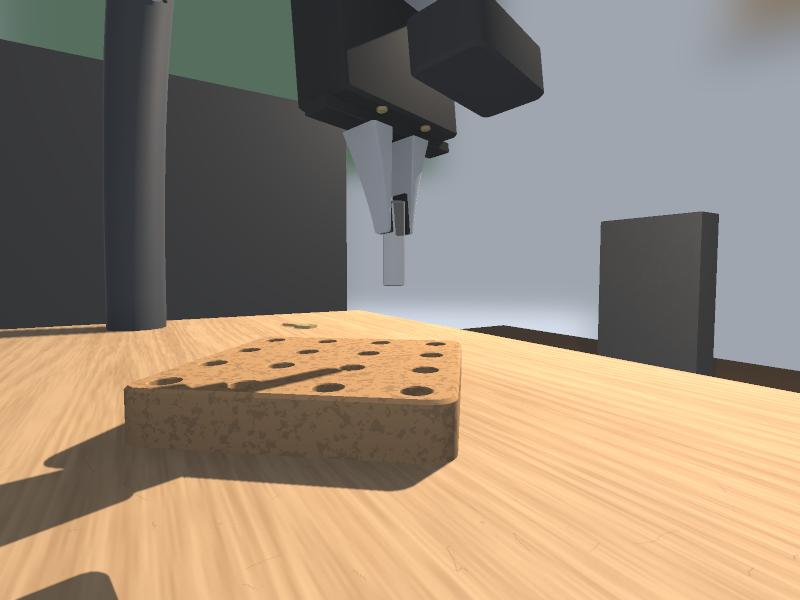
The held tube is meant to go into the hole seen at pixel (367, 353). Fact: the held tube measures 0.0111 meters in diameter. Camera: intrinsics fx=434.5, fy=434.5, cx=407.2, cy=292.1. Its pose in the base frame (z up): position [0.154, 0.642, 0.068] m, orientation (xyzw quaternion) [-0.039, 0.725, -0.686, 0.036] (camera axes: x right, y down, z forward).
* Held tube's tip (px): (393, 285)
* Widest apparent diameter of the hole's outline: 23 px
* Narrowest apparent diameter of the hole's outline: 4 px
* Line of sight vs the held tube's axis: 86°
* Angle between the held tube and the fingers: 7°
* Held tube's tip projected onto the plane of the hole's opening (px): (393, 357)
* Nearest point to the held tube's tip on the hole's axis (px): (367, 284)

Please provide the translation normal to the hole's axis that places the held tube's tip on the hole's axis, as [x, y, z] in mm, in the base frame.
[15.3, -8.6, 0.0]

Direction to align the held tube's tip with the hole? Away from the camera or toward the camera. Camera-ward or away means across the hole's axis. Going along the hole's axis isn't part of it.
Away

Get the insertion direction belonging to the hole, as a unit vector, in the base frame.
[0.00, 0.00, -1.00]

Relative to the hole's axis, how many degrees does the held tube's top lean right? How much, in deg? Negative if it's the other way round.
0

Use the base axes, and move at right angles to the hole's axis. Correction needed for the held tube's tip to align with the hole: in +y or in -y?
-y

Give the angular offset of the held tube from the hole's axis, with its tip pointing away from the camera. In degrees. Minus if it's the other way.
1

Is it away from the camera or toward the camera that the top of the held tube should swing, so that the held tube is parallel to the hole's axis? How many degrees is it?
Away, 1°
